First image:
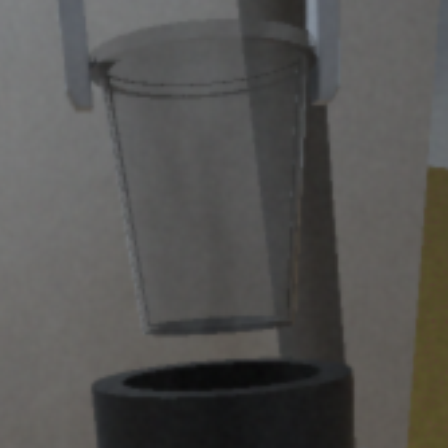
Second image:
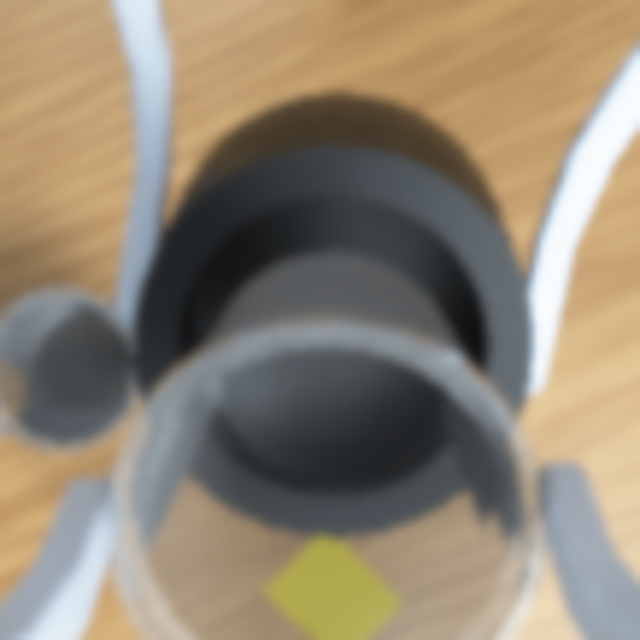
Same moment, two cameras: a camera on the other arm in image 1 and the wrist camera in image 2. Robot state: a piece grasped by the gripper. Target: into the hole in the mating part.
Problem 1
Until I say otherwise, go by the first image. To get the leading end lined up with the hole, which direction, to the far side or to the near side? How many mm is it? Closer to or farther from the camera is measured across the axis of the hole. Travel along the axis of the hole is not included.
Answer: 0.0 mm
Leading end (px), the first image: (218, 327)
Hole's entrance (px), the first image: (221, 374)
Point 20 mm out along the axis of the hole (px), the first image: (213, 247)
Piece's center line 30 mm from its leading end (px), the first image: (206, 128)
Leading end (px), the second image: (332, 373)
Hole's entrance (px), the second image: (333, 350)
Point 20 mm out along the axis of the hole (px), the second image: (330, 415)
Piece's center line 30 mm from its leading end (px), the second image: (327, 487)
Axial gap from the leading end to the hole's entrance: 7.6 mm
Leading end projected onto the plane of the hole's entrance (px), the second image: (333, 350)
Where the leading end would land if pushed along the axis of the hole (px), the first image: (221, 374)
